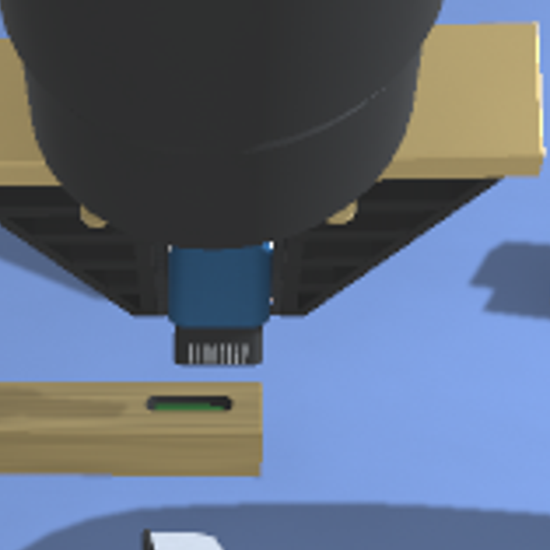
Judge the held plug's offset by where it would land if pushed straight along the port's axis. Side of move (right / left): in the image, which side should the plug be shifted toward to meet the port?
Left
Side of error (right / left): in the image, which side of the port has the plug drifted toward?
Right
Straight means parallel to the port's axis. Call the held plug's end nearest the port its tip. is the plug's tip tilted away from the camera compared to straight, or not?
no
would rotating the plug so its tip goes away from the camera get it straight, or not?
yes
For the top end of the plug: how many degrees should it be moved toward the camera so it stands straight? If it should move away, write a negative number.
+9°
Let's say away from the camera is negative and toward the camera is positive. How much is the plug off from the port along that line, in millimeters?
+5.3 mm
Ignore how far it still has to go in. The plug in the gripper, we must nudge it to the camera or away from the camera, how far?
Away from the camera, 5.3 mm.
